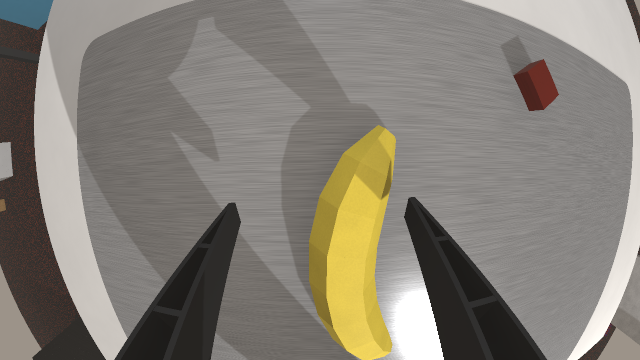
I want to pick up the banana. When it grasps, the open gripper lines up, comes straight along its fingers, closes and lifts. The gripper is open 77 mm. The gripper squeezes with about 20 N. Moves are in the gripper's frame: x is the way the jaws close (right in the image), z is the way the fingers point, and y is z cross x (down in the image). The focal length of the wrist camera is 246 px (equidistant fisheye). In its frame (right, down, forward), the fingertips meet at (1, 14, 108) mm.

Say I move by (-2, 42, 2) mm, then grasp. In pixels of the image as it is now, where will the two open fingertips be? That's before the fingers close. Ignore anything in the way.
(254, 264) and (388, 261)

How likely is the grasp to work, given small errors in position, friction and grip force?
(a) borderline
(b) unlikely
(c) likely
c
